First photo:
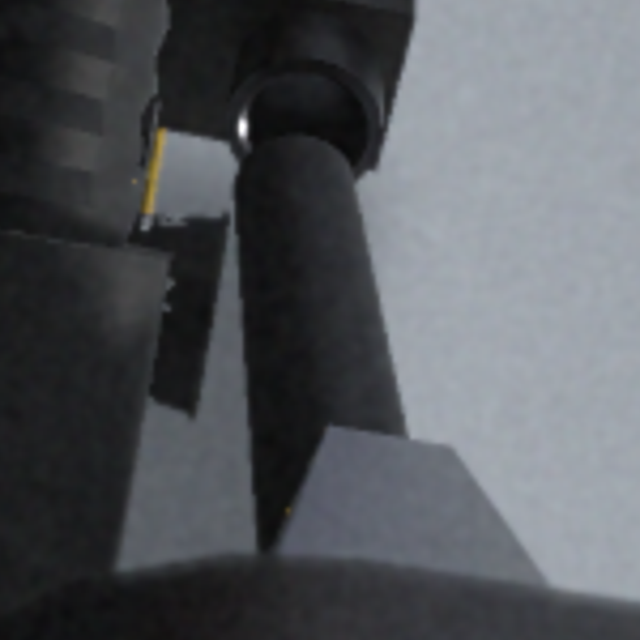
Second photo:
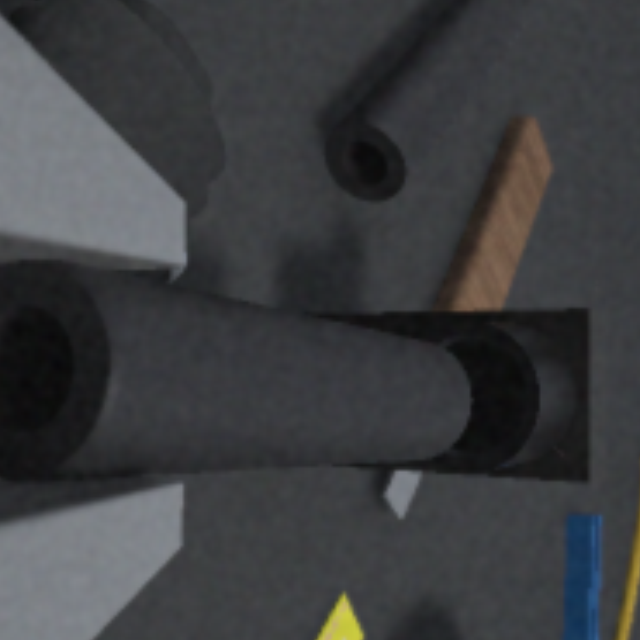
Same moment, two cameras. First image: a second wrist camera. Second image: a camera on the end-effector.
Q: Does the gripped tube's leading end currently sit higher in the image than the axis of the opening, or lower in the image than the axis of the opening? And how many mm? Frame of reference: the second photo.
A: 0.0 mm
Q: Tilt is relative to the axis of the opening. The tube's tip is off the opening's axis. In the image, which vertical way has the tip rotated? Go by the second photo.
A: Down
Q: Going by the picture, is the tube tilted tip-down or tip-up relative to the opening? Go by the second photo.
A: tip-down
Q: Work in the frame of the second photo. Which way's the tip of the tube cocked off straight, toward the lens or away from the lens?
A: Away
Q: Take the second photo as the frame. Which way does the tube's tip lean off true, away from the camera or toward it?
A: Away
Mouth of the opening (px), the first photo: (304, 130)
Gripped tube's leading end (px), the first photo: (294, 189)
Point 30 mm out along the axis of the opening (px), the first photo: (294, 235)
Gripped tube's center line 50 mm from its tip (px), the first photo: (323, 396)
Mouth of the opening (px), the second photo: (468, 396)
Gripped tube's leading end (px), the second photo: (414, 400)
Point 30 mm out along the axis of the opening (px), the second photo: (378, 402)
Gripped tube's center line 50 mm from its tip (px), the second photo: (247, 386)
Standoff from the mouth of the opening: 17.9 mm
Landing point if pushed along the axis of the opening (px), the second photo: (464, 396)
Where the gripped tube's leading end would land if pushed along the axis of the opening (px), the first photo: (300, 130)
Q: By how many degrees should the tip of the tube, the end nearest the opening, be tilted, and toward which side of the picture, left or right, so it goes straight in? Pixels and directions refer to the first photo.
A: 7° to the right
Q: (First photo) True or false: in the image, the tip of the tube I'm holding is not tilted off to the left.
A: False
